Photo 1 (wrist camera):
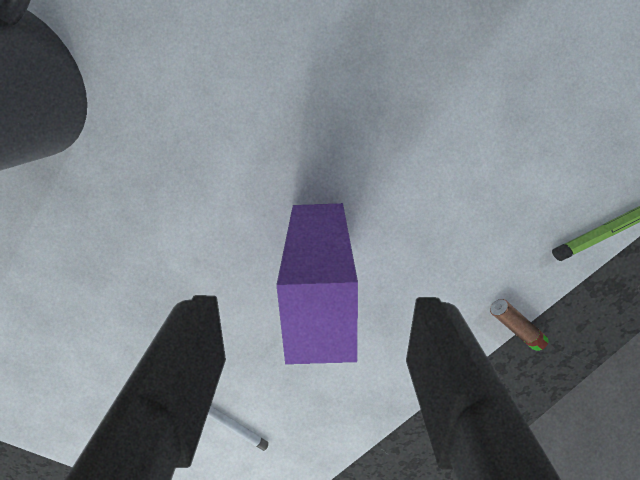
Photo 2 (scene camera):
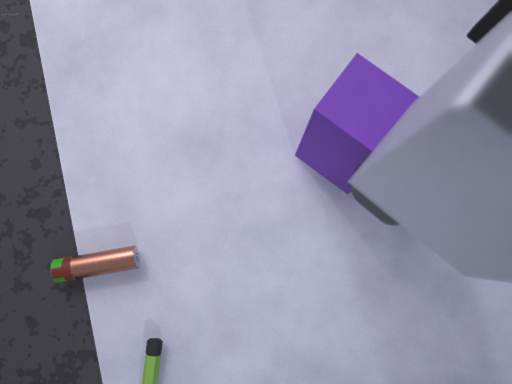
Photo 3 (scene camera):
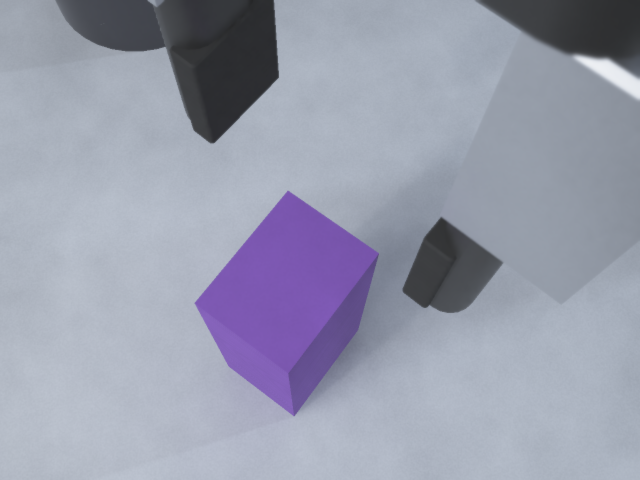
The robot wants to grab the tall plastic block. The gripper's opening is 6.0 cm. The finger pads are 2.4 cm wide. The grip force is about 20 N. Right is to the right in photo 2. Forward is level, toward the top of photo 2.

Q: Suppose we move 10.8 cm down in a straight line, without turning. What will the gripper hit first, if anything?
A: Nothing
